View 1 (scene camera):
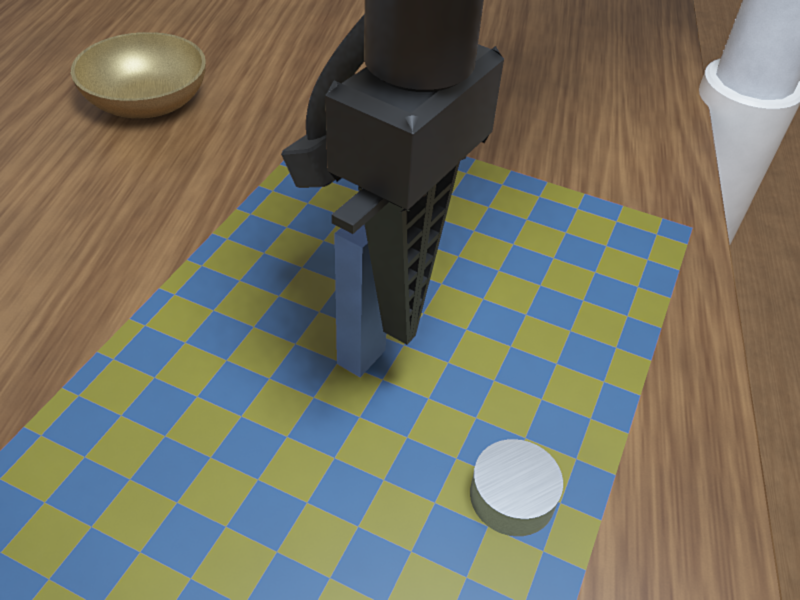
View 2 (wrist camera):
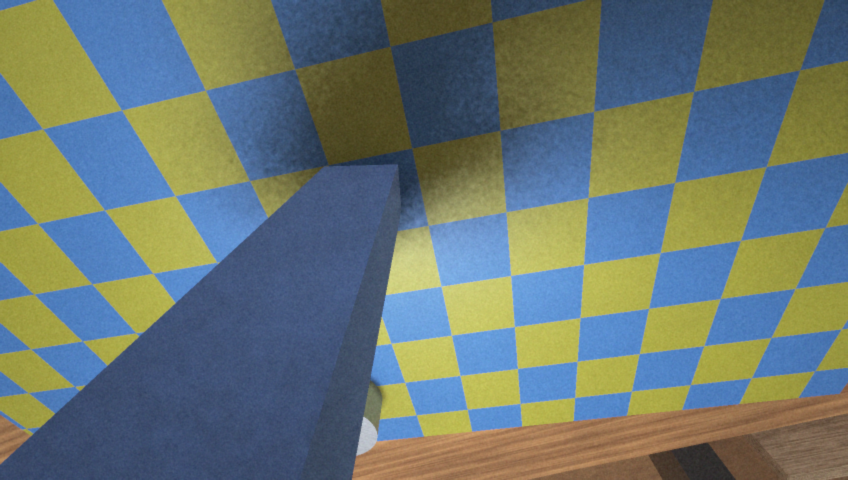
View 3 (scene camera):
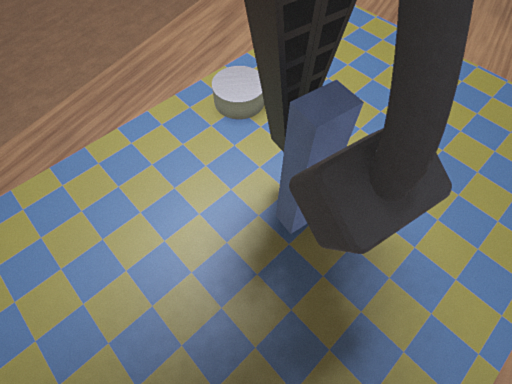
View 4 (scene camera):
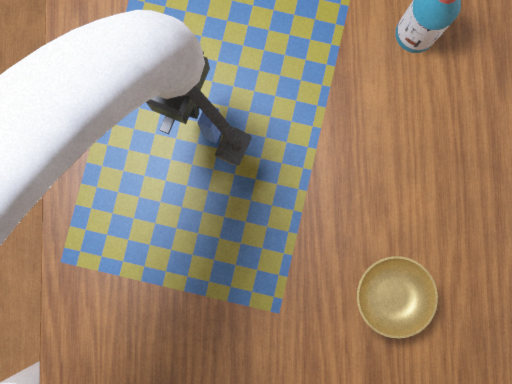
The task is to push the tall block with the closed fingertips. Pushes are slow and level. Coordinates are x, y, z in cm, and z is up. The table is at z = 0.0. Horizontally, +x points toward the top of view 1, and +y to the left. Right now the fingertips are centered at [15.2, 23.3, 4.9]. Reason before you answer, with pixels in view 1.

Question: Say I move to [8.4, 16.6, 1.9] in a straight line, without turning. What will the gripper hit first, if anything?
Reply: Path of the gripper's tip: [399, 333] to [518, 466]
Height above the table: 4.9 cm to 1.9 cm
After 2.5 cm, the body of the gripper hits the tall block at [365, 207].
Answer: The tall block
